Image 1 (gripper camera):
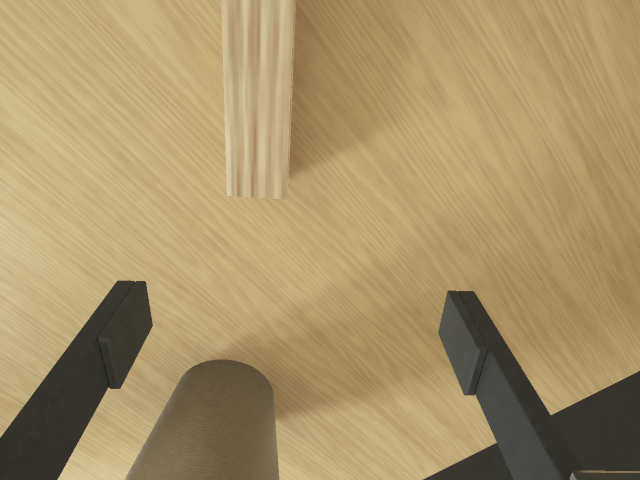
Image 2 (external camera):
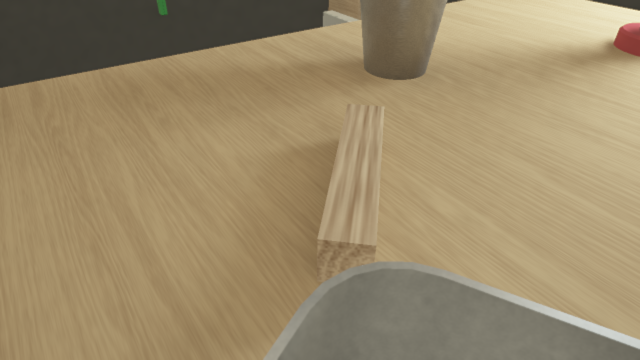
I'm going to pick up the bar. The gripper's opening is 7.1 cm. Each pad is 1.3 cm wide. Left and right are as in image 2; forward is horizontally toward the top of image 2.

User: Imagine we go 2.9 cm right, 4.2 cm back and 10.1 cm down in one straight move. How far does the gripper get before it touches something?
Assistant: All the way
